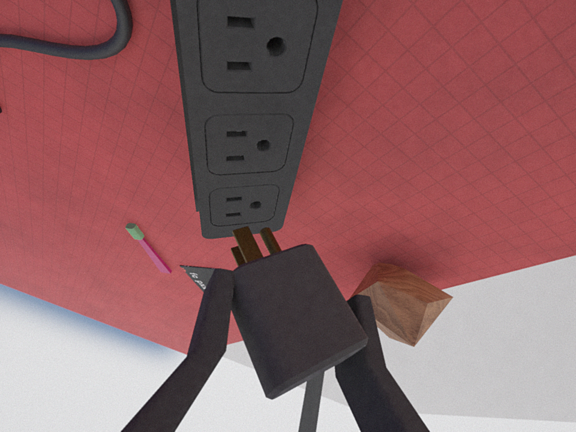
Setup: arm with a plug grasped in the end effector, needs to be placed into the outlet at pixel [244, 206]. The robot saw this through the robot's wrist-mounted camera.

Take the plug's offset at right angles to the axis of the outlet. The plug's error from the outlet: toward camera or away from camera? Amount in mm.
Toward camera, 20.5 mm.
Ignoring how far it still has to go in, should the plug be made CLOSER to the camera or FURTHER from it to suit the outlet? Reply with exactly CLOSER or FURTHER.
FURTHER
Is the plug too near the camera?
Yes
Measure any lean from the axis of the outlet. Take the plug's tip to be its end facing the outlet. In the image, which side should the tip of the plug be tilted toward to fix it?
Right
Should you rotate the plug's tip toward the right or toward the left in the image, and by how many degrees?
Toward the right, 13°
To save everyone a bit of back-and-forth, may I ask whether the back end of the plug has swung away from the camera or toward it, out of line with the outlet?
Away
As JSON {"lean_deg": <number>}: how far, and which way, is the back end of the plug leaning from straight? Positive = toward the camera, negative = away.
{"lean_deg": -2}
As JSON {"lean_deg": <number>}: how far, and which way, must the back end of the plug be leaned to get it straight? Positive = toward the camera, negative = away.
{"lean_deg": 2}
